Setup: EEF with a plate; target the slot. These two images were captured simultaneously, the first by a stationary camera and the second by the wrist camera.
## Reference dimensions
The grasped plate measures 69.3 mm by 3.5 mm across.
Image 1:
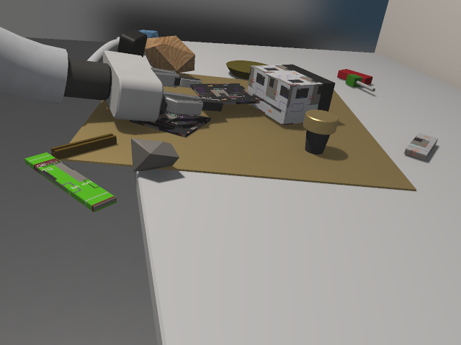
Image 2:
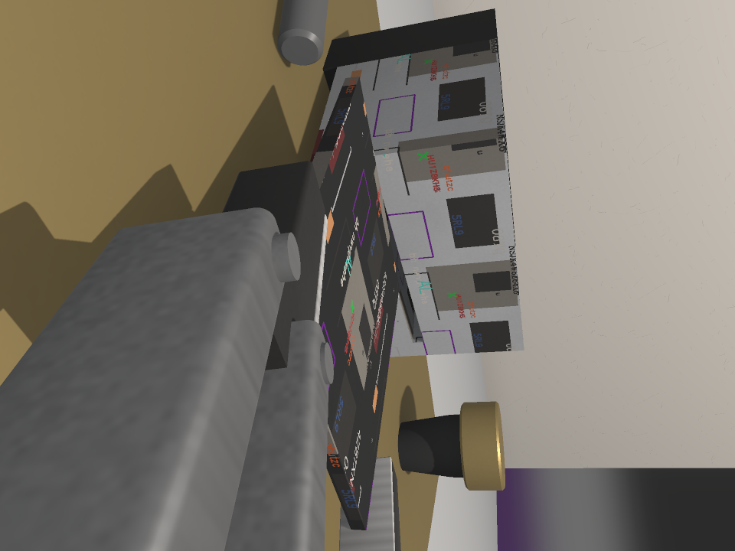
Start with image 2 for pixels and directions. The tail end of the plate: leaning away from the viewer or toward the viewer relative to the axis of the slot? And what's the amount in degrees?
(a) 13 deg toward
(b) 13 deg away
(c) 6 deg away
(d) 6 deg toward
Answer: d

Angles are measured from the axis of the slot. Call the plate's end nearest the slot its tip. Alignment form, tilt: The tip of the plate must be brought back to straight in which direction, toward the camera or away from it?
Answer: The tip must be brought back 6° toward the camera.

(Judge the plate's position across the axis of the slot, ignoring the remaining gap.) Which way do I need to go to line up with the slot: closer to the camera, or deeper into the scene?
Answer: Deeper into the scene.

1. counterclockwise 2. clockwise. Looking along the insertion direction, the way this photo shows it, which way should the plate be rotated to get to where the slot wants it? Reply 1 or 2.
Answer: 1

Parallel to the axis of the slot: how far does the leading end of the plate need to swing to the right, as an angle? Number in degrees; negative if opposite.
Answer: -2

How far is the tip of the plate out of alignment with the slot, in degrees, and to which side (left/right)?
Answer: 2 degrees, right

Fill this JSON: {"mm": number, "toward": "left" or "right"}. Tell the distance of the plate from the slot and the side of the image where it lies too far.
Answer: {"mm": 10, "toward": "left"}

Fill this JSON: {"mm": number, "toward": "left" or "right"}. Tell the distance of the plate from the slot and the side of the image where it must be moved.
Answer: {"mm": 10, "toward": "right"}
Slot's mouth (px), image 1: (266, 102)
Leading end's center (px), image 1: (249, 92)
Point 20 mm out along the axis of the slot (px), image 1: (254, 103)
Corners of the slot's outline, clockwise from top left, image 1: (253, 93), (281, 110), (281, 113), (252, 96)
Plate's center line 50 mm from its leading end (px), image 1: (217, 93)
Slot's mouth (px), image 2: (399, 279)
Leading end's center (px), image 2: (376, 195)
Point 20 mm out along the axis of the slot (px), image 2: (395, 327)
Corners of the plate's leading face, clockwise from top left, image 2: (345, 77), (359, 76), (399, 286), (388, 287)
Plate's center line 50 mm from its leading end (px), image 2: (348, 322)
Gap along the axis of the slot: 4 mm
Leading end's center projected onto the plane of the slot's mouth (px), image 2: (377, 187)
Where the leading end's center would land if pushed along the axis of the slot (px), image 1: (251, 92)
